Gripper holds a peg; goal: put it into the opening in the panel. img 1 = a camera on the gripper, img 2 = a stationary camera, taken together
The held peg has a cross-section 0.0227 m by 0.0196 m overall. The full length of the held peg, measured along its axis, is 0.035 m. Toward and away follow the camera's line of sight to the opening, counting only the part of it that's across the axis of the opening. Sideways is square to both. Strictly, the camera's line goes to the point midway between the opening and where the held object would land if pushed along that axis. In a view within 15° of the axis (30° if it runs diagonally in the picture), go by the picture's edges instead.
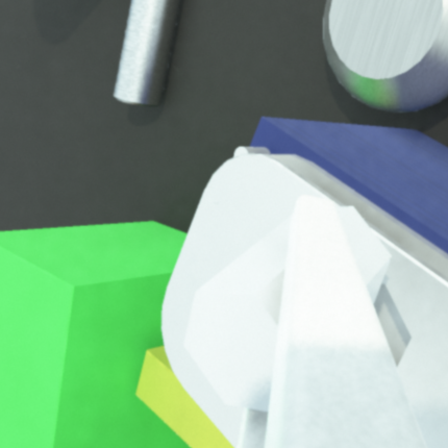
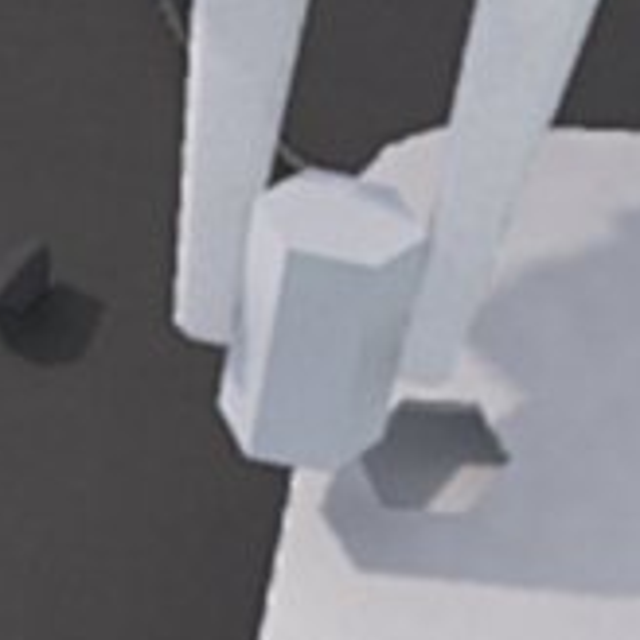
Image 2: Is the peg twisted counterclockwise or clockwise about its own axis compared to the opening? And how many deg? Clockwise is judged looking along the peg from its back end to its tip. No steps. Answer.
0°
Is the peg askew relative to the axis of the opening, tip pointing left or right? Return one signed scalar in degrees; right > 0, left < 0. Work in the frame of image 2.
-17
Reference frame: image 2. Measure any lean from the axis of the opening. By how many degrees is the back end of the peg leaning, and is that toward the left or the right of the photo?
17°, toward the right.
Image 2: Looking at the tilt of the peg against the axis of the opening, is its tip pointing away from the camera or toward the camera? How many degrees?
13° toward
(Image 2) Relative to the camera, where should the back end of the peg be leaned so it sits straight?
Toward the camera
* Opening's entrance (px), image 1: [363, 330]
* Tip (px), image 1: [337, 254]
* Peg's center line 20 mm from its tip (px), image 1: [286, 305]
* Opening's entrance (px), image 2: [432, 453]
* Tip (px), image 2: [301, 421]
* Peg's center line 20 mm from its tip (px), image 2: [324, 306]
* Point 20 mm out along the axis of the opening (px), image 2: [421, 369]
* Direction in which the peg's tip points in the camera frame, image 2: [-0.25, 0.80, 0.54]
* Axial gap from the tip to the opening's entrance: 13.7 mm
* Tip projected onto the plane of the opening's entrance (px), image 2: [313, 477]
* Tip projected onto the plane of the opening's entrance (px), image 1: [376, 248]
